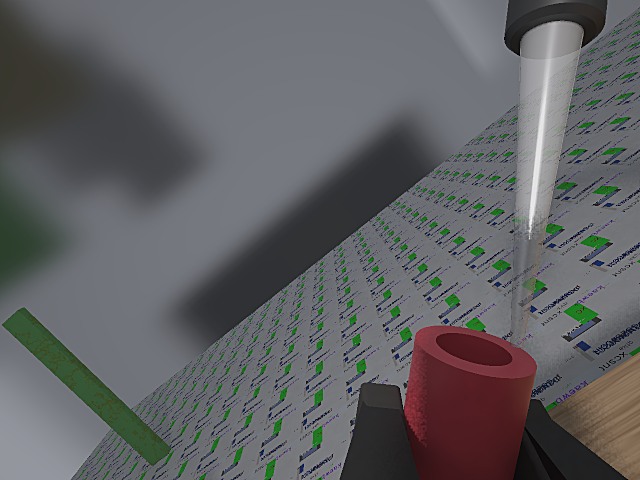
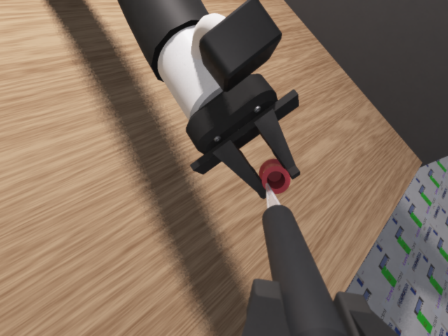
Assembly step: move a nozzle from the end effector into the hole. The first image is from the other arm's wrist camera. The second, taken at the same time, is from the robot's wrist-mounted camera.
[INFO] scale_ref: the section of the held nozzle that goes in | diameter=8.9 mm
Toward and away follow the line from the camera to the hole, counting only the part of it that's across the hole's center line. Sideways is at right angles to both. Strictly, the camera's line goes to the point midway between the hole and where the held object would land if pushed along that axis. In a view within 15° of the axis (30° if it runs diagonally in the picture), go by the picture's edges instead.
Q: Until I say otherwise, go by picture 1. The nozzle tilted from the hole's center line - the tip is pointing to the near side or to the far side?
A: Near side
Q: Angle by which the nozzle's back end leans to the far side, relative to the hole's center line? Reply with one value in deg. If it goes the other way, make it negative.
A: +12
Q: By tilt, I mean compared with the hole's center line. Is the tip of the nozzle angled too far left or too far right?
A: Too far right
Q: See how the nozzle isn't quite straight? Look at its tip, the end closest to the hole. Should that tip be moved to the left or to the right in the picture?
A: Left
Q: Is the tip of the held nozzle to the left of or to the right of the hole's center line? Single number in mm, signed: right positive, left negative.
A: +6.0
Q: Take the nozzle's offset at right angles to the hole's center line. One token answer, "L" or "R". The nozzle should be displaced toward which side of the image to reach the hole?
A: L
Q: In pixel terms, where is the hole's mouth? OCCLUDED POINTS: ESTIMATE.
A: (472,348)
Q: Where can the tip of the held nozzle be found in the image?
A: (516,346)
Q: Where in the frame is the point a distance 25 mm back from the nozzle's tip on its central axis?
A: (533,190)
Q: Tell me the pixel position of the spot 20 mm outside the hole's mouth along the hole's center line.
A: (495,224)
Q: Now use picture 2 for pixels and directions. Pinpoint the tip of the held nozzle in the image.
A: (266,184)
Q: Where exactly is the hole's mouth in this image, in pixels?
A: (275,180)
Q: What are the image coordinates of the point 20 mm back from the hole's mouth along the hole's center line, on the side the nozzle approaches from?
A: (276,183)
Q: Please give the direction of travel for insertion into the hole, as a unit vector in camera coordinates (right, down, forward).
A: [0.17, -0.04, 0.98]
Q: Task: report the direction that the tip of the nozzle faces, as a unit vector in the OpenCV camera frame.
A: [0.07, -0.24, 0.97]
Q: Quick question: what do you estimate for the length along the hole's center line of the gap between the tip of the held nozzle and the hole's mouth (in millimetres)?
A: 1.5
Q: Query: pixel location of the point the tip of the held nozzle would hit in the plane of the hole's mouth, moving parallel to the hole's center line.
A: (267,184)
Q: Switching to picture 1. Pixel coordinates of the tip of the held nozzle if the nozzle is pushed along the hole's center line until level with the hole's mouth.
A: (514,355)
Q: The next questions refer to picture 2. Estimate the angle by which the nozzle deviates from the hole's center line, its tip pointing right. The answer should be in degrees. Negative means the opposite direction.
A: -6
